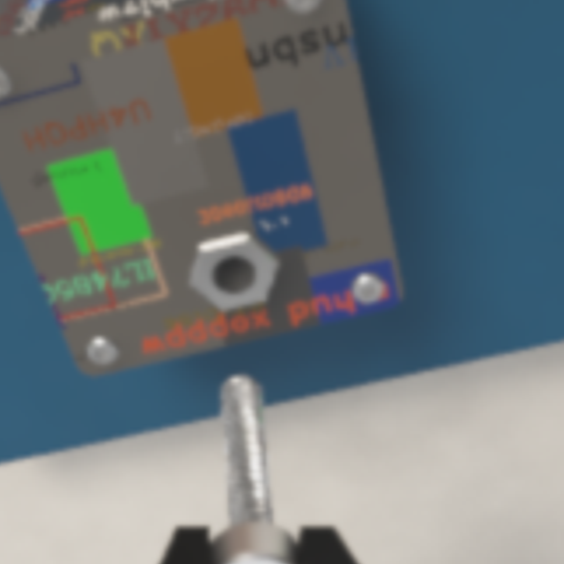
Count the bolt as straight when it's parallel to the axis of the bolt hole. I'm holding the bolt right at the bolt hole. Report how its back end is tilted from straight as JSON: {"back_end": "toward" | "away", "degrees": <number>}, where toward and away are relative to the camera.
{"back_end": "away", "degrees": 7}

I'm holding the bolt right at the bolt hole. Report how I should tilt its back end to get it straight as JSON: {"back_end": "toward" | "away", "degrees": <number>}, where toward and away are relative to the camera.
{"back_end": "toward", "degrees": 7}

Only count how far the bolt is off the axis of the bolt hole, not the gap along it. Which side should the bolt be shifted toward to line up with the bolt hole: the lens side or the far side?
the lens side

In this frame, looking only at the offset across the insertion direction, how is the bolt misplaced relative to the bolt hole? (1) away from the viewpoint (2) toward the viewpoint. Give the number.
1

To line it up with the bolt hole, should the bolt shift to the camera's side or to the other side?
the camera's side
